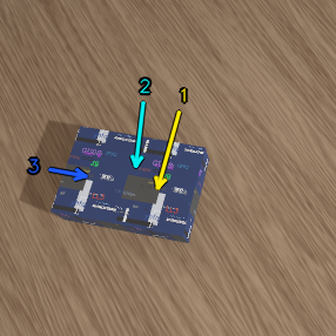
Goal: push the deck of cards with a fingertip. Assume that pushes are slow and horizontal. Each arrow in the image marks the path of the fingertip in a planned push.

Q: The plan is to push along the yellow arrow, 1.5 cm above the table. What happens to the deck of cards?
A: It slides, and turns clockwise by about 30° (seen from above).
